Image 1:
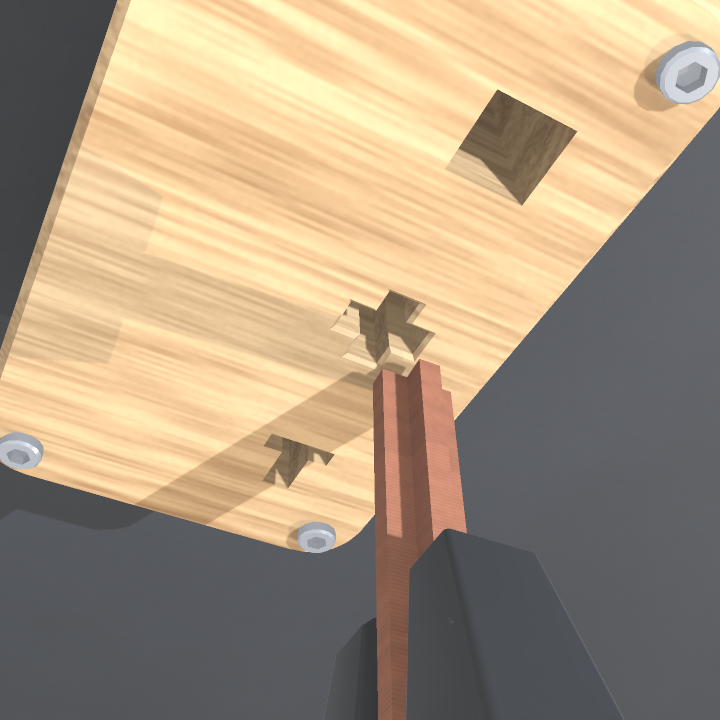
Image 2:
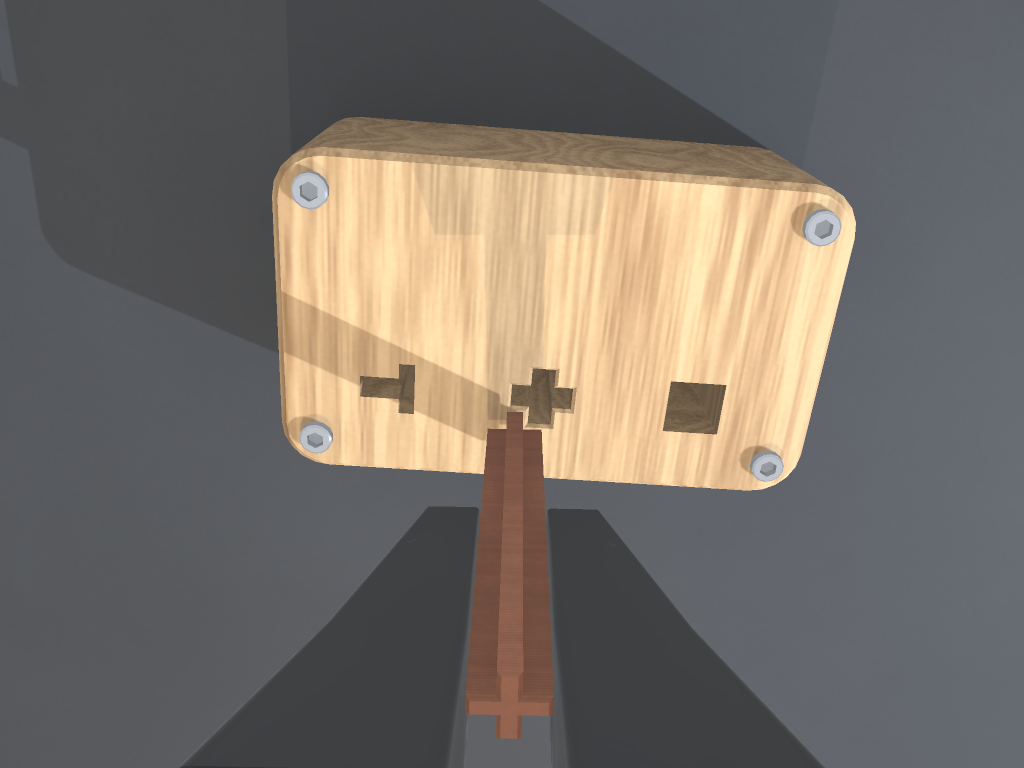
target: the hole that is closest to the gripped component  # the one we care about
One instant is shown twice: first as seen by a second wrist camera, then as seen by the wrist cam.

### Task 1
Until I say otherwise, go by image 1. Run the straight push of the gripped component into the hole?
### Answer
No. Roll the gripped component 3 degrees clockwise, as seen from its back end. Shift the gripped component 2 mm left and 6 mm closer to the camera. Then slide it straight in.

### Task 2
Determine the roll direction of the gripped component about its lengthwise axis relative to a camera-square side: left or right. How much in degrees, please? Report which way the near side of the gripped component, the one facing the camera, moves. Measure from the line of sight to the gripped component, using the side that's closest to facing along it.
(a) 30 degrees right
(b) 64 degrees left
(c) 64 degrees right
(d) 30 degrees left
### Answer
a
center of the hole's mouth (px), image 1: (383, 331)
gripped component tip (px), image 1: (411, 385)
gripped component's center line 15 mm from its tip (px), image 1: (419, 497)
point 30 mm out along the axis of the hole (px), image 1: (402, 581)
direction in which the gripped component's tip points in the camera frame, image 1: [0.00, -0.67, 0.74]
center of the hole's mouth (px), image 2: (541, 398)
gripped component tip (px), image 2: (514, 435)
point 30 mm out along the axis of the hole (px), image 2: (550, 509)
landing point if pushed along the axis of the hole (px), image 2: (514, 428)
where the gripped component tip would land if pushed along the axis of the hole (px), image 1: (410, 372)

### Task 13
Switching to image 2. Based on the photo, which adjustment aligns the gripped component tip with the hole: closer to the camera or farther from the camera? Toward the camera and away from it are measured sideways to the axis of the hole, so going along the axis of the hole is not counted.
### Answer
closer

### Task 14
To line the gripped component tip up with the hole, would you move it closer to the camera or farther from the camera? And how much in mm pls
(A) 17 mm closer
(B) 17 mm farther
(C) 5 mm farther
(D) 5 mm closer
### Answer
D
